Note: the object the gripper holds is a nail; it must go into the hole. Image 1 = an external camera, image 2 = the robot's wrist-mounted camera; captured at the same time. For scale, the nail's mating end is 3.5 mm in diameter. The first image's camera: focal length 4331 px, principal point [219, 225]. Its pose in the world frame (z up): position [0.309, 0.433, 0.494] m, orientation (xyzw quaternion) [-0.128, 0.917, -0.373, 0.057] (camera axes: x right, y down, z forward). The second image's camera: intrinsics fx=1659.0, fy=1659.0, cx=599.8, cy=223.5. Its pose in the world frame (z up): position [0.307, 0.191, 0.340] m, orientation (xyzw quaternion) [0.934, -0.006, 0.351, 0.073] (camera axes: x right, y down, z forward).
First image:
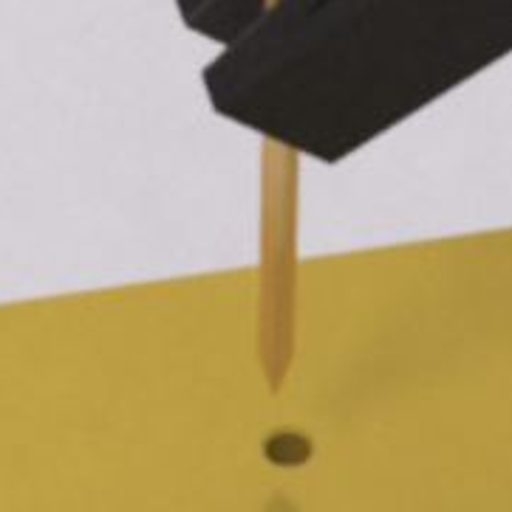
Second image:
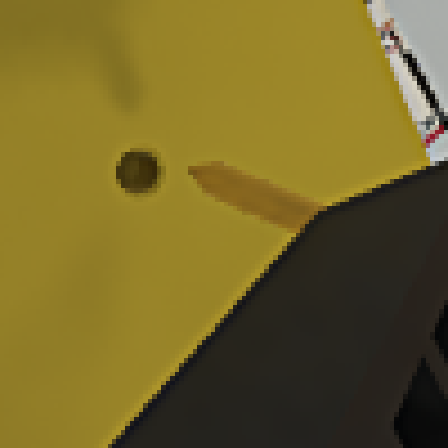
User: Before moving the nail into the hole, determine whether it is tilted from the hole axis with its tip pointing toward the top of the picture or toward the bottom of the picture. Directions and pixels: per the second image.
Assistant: Up

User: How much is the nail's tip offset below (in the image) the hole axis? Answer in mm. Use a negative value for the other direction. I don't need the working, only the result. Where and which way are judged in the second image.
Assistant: -1.5

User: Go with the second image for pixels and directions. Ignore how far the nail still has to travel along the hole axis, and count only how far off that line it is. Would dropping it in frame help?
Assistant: Yes

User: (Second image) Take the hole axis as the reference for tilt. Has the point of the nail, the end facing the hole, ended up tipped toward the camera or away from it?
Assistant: Toward the camera

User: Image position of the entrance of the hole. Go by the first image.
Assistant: [288, 446]

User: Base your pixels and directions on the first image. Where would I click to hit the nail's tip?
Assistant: [274, 393]

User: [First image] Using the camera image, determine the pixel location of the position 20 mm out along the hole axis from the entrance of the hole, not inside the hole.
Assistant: [289, 302]

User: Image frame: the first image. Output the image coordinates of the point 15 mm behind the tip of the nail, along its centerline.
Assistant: [277, 272]

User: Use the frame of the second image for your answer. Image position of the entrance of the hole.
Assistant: [140, 172]

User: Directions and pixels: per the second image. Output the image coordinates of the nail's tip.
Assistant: [190, 168]

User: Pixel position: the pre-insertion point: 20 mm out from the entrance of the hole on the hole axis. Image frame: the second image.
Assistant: [239, 196]

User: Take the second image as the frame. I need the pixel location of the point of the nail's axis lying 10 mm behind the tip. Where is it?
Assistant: [242, 190]

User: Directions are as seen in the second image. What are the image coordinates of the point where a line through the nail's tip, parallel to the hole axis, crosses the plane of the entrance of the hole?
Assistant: [149, 159]

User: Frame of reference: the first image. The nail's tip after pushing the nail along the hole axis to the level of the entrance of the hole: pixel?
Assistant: [274, 454]
